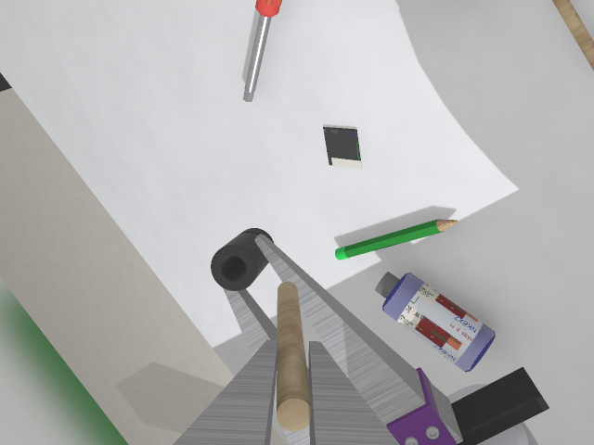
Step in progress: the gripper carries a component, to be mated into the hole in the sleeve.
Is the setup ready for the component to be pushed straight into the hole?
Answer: No. Tilt the component's back end 10 degrees left, pivoting on its tip. Shift the component 17.3 mm left and 6.3 mm up in the image. Then slide it straight in.
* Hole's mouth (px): [233, 268]
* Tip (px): [287, 291]
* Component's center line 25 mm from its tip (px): [289, 320]
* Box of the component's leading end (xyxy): [277, 281, 297, 300]
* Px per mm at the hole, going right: 3.1
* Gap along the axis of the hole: 0.7 mm
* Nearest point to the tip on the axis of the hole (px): [232, 269]
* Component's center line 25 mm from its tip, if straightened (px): [272, 319]
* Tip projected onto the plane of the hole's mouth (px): [287, 290]
